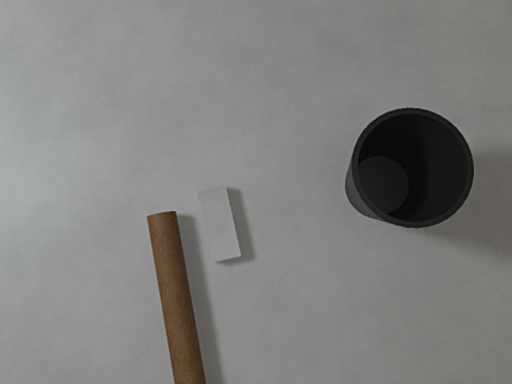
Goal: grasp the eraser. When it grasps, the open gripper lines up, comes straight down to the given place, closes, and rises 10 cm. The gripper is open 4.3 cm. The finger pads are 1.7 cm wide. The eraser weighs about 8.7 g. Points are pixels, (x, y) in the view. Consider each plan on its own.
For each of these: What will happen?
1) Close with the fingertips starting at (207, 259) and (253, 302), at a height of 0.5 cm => A finger hits the eraser on the way in.
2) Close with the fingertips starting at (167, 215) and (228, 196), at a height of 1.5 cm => A finger hits the rod on the way in.
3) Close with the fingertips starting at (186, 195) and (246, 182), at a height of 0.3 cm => It's held firmly, and lifts cleanly.
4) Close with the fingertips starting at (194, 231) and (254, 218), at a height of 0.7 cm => It's held firmly, and lifts cleanly.
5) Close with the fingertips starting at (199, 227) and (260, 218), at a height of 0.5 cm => It's held firmly, and lifts cleanly.
